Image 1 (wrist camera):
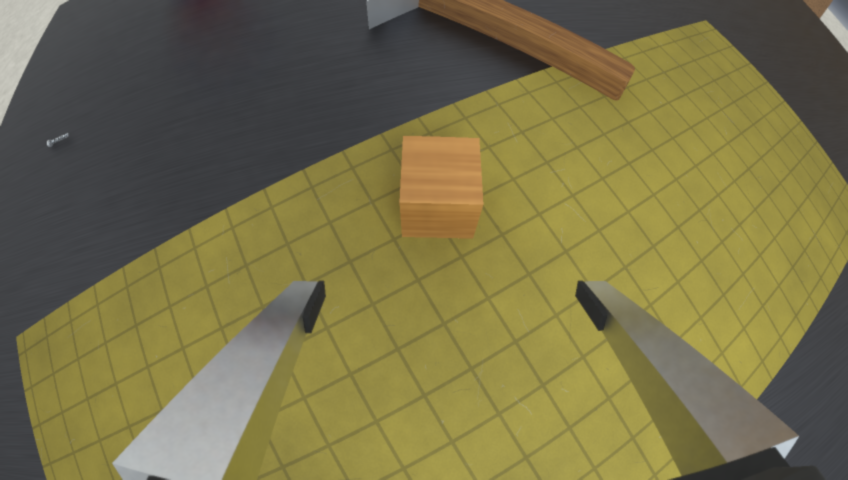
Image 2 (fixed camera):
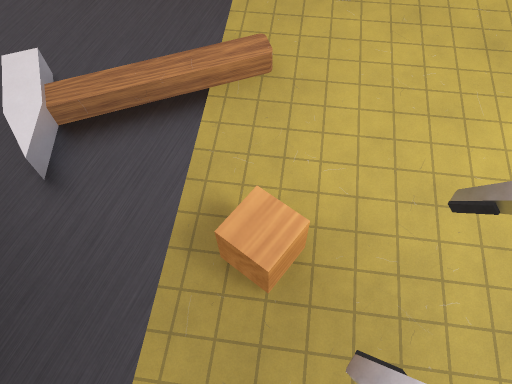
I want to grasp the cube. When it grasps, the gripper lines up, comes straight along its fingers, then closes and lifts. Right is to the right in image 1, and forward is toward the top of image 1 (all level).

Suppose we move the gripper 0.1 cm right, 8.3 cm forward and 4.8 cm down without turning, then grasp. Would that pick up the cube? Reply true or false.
true
